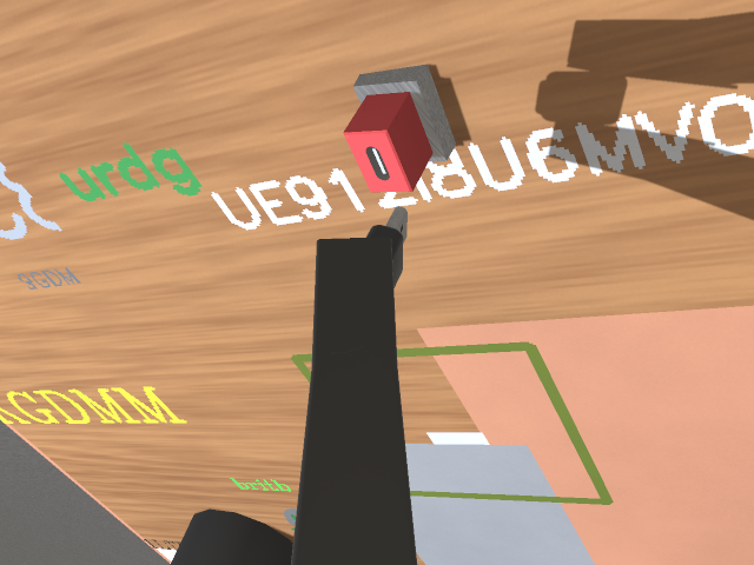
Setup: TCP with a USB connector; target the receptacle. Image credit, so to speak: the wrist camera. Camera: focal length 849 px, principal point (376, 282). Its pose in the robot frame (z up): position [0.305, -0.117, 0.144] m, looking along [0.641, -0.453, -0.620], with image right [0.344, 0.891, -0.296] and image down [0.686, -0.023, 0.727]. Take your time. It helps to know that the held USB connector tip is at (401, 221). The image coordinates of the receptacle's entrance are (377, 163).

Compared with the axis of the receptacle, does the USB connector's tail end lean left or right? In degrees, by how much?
right, 0.4°
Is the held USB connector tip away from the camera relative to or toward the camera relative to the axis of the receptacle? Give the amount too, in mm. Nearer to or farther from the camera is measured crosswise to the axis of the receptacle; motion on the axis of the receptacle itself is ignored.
toward, 11.5 mm
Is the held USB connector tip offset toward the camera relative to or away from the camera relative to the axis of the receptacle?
toward
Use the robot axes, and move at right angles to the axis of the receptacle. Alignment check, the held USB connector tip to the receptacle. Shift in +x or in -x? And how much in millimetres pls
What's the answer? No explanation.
+x, 2.5 mm
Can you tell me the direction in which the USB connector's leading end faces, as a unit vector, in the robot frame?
[0.02, 0.06, -1.00]
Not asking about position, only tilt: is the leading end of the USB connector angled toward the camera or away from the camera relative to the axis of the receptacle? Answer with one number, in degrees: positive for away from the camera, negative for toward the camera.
+2.1
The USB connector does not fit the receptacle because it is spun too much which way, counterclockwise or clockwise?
clockwise
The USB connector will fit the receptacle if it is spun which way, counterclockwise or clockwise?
counterclockwise
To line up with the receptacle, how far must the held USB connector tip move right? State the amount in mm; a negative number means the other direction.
-9.4
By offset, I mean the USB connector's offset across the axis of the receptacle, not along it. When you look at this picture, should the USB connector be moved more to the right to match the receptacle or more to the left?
left
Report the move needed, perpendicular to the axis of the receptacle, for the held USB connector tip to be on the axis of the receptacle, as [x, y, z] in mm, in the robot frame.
[2.5, -14.6, -1.3]
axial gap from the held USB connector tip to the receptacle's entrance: 20.1 mm
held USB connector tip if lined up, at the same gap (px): (338, 231)
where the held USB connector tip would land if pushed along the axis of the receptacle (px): (437, 151)
